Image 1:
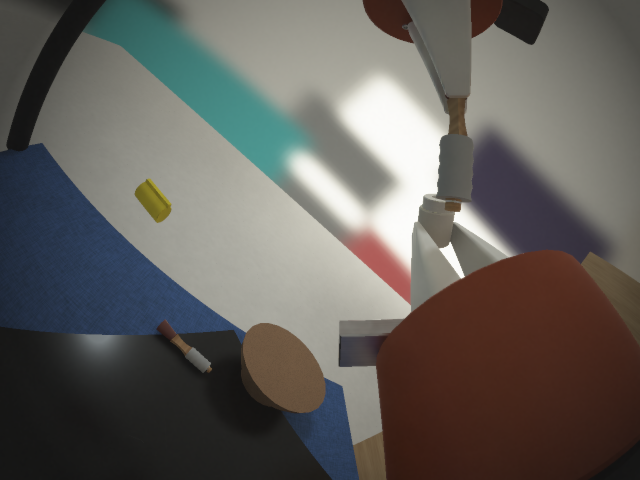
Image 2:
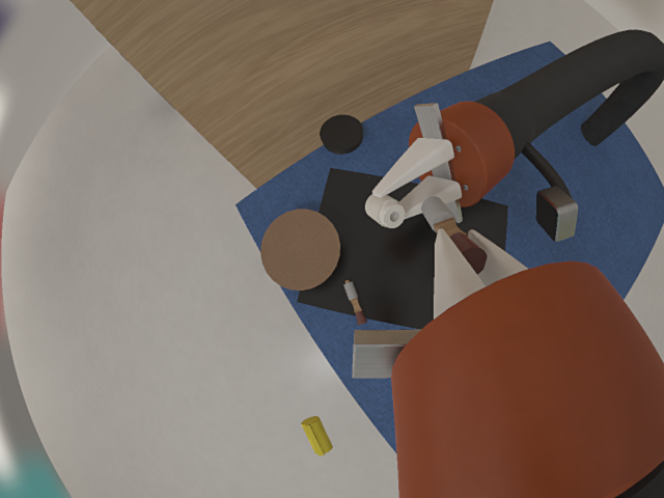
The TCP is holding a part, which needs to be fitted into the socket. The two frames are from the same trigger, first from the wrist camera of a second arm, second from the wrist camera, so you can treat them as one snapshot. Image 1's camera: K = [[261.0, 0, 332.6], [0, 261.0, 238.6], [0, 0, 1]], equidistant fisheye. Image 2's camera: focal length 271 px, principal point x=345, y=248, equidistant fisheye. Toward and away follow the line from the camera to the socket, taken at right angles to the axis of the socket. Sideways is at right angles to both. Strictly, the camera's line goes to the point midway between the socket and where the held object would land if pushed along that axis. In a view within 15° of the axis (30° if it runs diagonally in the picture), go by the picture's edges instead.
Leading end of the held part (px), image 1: x=452, y=210
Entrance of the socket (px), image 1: x=438, y=197
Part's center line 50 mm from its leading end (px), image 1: x=456, y=103
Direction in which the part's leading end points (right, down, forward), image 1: [-0.12, 0.99, 0.06]
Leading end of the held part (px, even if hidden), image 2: x=430, y=204
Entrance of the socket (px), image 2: x=394, y=216
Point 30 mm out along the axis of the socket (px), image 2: x=421, y=234
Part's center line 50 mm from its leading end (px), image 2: x=454, y=238
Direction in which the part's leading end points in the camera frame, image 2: [0.02, -0.49, 0.87]
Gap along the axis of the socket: 2 mm
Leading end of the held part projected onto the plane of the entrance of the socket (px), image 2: x=429, y=203
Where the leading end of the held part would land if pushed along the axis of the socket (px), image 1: x=451, y=214
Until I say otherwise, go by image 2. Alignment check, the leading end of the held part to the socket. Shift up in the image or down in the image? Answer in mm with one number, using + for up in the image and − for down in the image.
-19
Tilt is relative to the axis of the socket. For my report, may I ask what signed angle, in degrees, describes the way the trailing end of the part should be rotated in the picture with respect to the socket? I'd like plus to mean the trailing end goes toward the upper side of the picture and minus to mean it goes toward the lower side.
+12°
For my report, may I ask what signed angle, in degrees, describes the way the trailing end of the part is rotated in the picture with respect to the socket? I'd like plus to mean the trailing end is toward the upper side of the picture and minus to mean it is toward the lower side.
-12°
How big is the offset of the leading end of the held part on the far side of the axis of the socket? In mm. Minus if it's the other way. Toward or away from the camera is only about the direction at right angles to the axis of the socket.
21
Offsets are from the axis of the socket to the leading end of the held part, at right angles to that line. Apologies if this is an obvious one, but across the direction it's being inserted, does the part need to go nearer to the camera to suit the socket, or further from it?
nearer
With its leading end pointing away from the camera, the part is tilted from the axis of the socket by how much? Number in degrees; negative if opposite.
19
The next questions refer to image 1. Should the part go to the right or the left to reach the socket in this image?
The left
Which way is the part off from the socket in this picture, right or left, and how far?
Right, 7 mm
